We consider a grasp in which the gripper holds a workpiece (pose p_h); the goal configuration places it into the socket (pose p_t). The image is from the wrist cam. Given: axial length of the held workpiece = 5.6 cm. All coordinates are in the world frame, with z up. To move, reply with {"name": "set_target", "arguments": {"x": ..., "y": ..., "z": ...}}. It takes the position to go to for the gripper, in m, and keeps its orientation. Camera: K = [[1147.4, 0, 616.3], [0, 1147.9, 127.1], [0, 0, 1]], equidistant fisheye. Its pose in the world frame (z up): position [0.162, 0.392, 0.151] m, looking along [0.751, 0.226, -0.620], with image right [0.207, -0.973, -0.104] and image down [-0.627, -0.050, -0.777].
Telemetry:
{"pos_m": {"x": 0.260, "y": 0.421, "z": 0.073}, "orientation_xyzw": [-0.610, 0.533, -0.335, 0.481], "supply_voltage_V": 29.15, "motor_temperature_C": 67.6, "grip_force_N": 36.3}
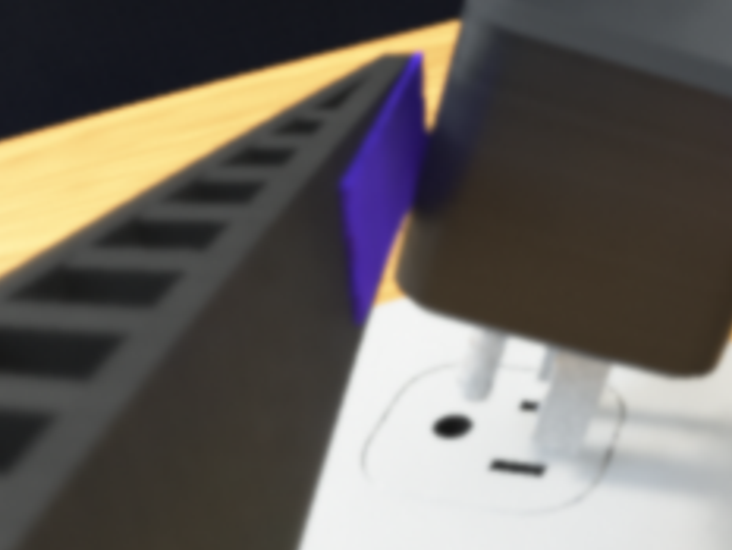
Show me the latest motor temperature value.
67.6 C
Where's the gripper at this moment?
{"x": 0.260, "y": 0.421, "z": 0.073}
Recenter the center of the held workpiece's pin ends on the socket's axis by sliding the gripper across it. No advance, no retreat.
{"name": "set_target", "arguments": {"x": 0.260, "y": 0.425, "z": 0.073}}
